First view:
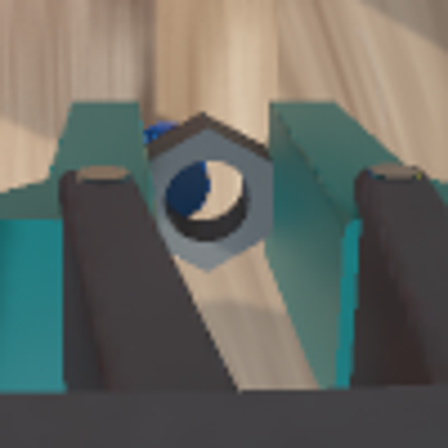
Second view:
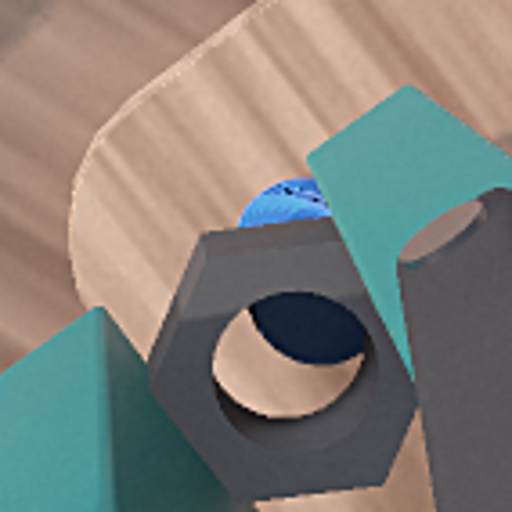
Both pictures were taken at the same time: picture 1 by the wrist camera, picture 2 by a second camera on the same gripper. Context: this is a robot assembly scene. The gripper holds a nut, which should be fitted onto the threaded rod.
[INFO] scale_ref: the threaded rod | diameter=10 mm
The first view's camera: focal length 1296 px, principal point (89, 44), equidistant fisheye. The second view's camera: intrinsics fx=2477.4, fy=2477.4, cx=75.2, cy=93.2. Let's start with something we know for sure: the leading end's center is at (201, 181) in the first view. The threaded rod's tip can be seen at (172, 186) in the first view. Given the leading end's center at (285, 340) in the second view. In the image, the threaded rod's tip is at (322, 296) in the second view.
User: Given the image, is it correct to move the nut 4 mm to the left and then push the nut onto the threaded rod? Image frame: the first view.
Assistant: Yes. It's already straight, so go ahead.
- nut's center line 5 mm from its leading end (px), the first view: (204, 193)
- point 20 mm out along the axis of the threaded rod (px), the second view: (356, 381)
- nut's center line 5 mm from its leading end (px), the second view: (291, 359)
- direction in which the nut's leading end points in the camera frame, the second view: [0.01, -0.14, 0.99]
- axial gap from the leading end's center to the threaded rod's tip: 0 mm
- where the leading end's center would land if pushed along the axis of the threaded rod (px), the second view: (284, 338)
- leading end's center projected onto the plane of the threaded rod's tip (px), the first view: (201, 180)
